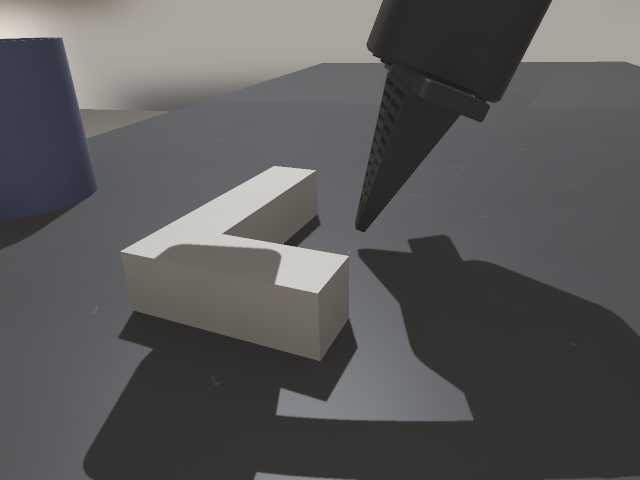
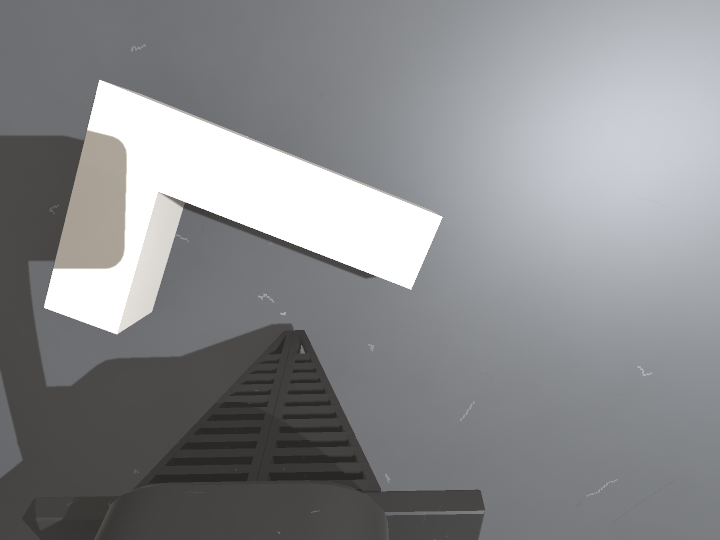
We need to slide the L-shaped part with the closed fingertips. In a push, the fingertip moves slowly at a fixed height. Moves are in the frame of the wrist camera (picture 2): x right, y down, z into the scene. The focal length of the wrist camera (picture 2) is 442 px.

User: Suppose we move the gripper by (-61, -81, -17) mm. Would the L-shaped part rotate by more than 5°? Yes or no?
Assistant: Yes
